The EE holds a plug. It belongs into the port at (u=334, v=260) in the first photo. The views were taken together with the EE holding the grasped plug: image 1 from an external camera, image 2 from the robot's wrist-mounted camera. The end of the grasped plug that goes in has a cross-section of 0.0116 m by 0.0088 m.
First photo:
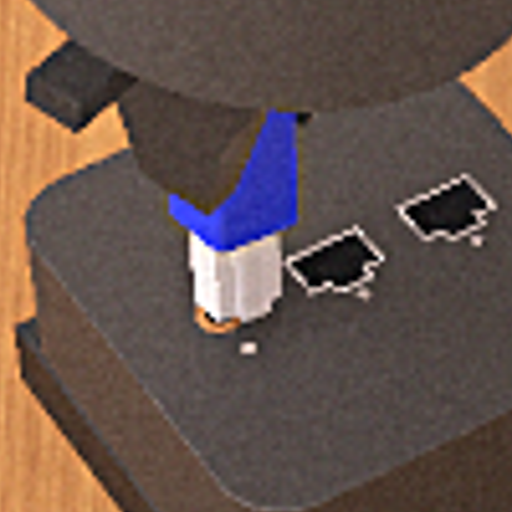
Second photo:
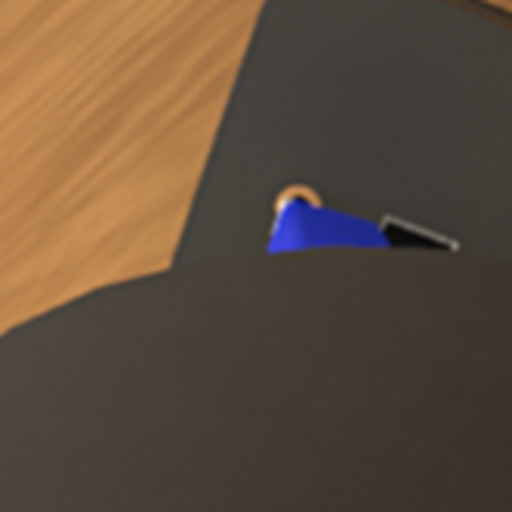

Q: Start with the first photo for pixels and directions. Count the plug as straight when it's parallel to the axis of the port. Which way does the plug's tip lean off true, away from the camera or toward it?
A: Toward

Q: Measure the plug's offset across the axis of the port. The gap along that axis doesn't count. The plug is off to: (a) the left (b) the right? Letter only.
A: a

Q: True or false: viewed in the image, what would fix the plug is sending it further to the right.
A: True

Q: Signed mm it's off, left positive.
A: 15.2 mm

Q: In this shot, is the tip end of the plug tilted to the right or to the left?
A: It's tilted to the left.

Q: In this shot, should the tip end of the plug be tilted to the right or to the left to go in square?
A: It should be tilted to the right.

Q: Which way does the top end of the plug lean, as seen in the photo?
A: Right

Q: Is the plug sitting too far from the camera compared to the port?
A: No
